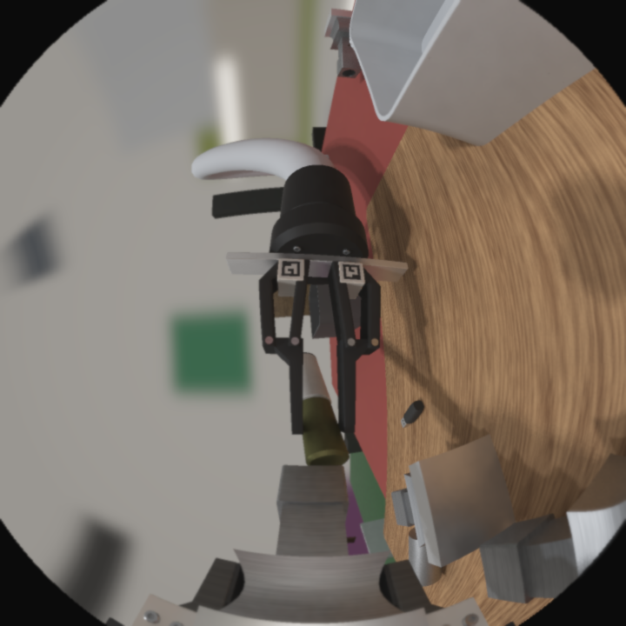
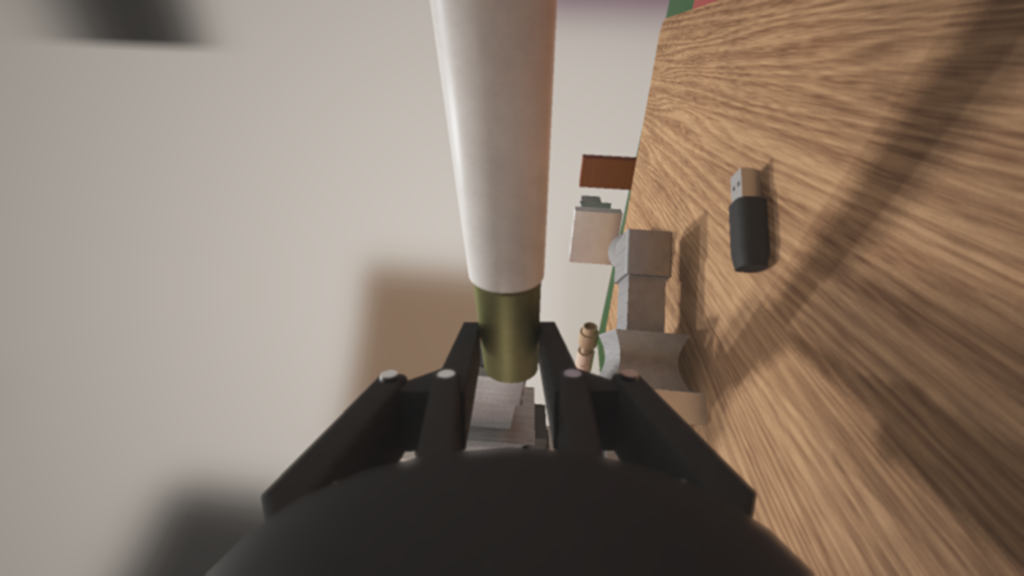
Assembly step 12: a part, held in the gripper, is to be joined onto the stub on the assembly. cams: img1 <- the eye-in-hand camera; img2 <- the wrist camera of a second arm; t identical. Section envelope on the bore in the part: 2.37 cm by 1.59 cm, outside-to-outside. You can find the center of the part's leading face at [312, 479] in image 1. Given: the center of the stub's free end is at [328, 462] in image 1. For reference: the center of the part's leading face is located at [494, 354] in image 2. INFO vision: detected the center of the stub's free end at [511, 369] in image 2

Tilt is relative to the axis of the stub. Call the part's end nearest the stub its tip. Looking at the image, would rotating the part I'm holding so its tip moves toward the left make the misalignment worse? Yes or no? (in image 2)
No
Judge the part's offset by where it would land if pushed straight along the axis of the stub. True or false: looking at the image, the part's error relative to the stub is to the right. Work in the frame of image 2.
False
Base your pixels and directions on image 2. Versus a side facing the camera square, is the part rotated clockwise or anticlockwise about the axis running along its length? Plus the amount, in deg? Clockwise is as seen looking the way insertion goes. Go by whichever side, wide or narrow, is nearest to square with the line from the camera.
Clockwise, 1.7°
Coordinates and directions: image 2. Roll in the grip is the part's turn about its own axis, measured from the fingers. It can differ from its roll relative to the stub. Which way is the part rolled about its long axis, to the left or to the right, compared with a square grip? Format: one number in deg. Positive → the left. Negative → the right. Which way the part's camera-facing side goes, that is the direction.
0.0
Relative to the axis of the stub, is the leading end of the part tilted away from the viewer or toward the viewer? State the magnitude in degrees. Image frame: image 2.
Away, 0.7°
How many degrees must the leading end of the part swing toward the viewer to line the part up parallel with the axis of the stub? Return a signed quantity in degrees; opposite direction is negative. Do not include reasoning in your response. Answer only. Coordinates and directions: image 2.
0.7
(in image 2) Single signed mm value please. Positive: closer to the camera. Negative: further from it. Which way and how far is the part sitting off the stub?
-11
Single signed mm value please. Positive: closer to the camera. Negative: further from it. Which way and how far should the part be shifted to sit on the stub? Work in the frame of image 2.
11
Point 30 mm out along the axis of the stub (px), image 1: [340, 508]
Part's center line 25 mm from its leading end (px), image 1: [312, 517]
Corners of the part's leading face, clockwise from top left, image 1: [281, 464], [344, 464], [340, 491], [284, 490]
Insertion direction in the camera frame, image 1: [-0.11, -0.18, 0.98]
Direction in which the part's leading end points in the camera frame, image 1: [0.01, -0.15, 0.99]
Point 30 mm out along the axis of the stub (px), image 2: [512, 402]
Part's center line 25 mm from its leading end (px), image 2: [490, 383]
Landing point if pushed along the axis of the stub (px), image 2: [493, 351]
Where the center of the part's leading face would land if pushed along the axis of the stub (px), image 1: [312, 475]
